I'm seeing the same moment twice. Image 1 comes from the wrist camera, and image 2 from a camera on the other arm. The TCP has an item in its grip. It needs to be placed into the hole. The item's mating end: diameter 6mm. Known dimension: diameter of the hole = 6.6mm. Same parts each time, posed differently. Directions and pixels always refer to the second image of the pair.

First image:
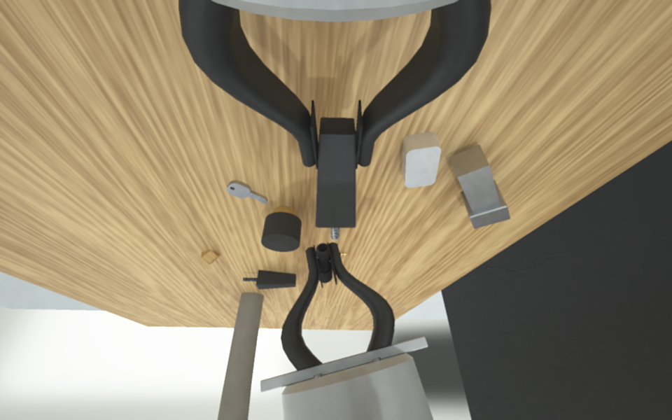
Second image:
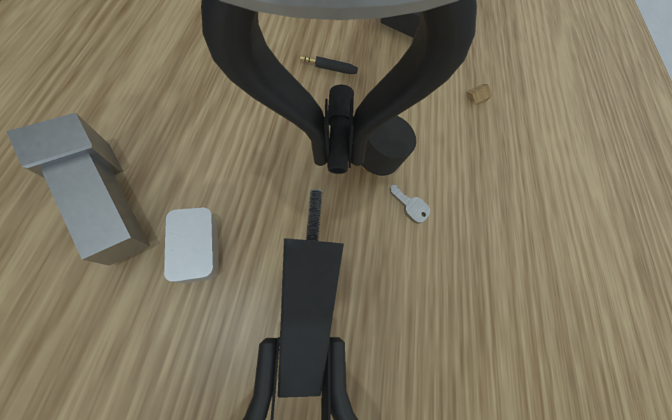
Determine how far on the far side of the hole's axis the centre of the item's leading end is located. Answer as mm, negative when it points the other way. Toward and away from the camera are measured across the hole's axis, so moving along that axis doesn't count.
0.7
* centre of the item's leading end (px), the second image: [316, 190]
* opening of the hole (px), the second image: [337, 170]
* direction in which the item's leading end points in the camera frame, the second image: [0.07, -0.98, 0.18]
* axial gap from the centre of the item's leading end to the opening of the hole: 10.1 mm

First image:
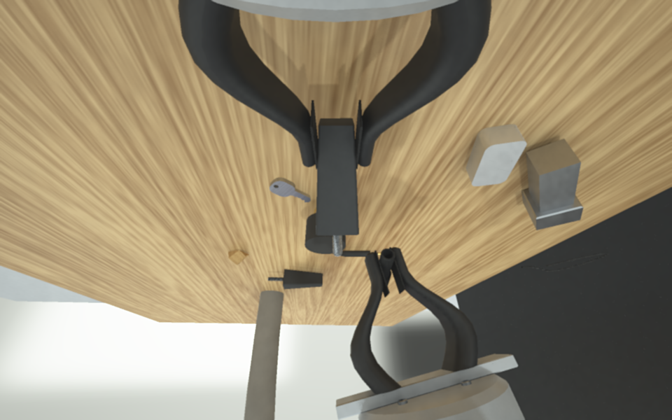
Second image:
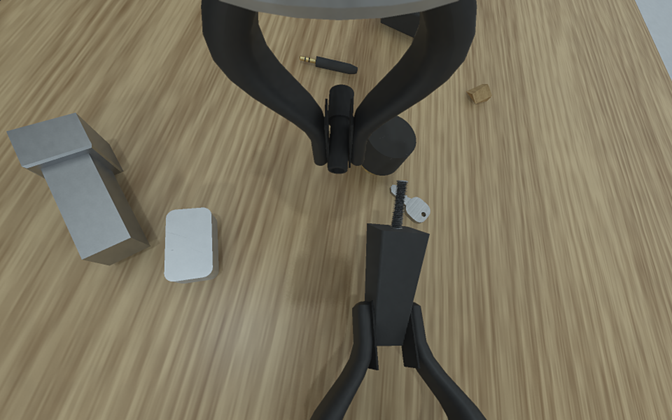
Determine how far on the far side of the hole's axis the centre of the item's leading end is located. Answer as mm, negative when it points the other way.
10.6
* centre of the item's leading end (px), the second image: [402, 180]
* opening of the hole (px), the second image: [337, 170]
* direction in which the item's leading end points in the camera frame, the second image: [0.10, -0.99, -0.09]
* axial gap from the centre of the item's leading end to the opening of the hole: 0.9 mm

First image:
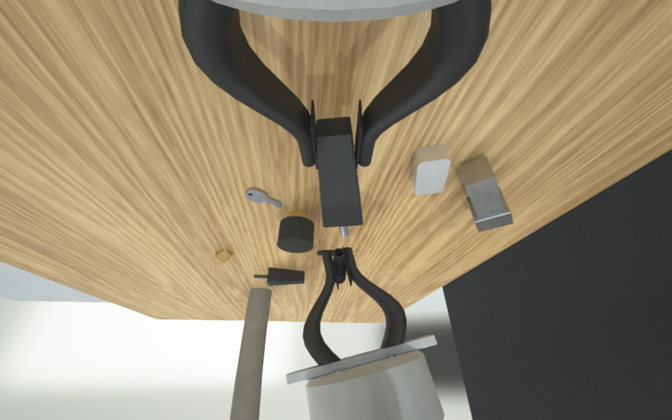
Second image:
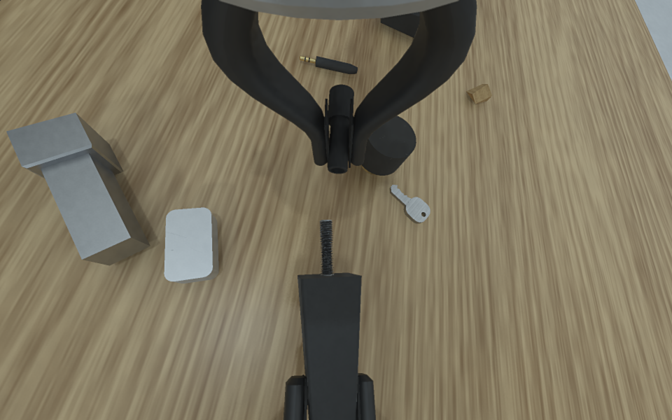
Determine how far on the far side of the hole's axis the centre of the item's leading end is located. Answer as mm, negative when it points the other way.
-1.0
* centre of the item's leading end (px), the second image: [325, 220]
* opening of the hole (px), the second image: [337, 170]
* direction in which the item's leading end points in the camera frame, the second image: [-0.03, -0.99, 0.16]
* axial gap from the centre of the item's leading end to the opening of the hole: 23.7 mm

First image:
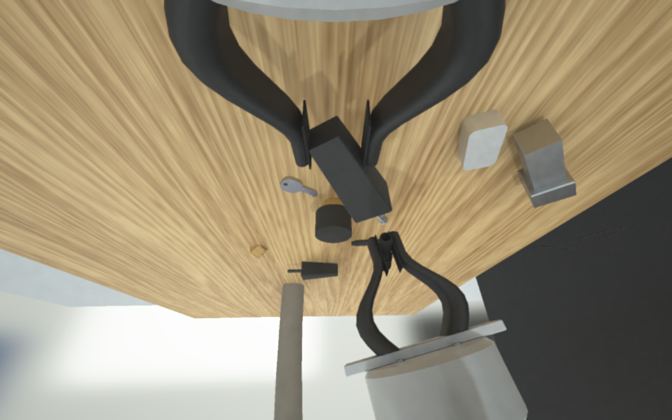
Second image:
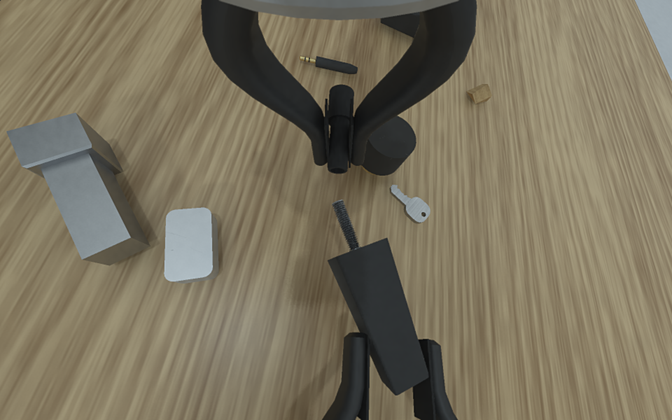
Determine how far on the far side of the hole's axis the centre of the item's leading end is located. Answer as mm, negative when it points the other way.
4.1
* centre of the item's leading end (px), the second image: [337, 202]
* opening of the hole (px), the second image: [337, 170]
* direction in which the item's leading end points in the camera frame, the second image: [-0.35, -0.92, 0.16]
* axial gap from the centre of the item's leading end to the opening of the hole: 13.8 mm

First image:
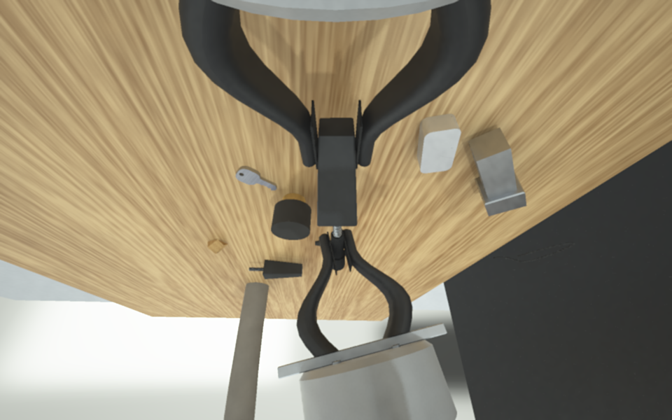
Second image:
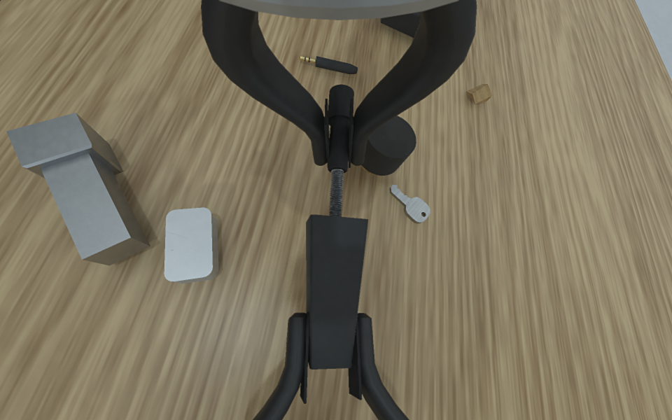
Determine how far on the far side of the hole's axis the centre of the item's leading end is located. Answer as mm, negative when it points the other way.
0.0
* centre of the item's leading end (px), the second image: [337, 171]
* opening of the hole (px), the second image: [337, 170]
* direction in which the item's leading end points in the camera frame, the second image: [0.05, -0.98, 0.19]
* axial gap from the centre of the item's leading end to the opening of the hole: 0.2 mm

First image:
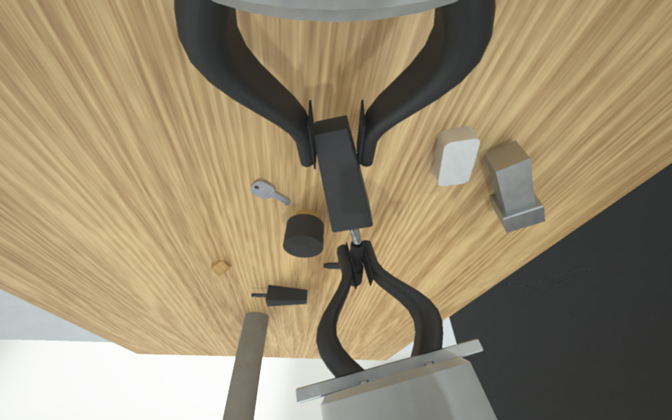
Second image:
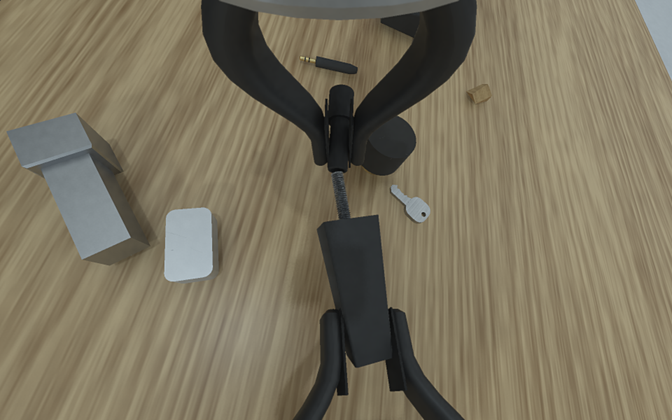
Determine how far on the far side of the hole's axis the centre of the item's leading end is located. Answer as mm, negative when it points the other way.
1.6
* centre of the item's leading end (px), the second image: [337, 173]
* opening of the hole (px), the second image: [337, 170]
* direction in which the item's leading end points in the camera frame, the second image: [-0.17, -0.97, 0.15]
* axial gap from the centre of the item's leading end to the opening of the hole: 0.7 mm
